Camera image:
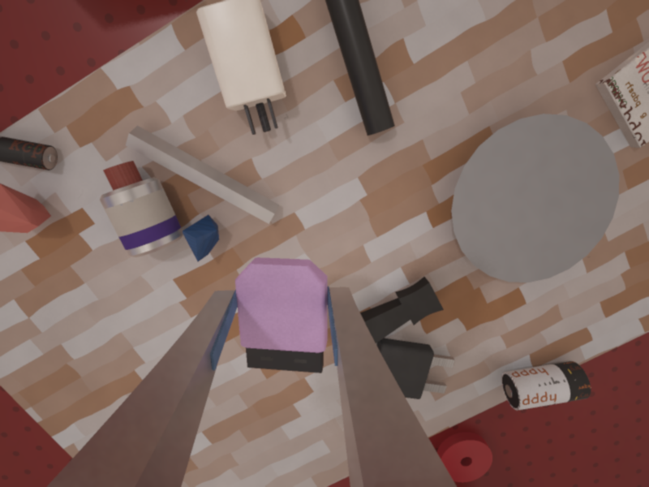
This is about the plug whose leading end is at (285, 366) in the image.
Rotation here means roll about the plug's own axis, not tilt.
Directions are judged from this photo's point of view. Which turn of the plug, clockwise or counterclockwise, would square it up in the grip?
counterclockwise
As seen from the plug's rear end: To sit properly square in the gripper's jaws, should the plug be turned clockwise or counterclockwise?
counterclockwise
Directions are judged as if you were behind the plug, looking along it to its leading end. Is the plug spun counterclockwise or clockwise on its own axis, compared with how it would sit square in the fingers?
clockwise
